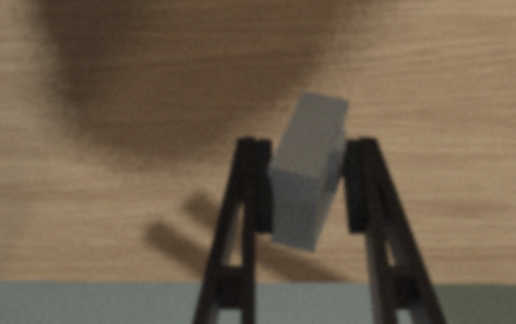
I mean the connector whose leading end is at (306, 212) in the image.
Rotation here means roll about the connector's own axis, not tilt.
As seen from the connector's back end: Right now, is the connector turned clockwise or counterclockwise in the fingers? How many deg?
Clockwise, 18.6 deg
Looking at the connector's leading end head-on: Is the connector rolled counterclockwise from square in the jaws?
Yes
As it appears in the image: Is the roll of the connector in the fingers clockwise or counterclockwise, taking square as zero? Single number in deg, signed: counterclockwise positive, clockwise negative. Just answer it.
-18.6
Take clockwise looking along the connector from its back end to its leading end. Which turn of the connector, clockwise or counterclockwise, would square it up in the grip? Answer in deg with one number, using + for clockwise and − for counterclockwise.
-18.6
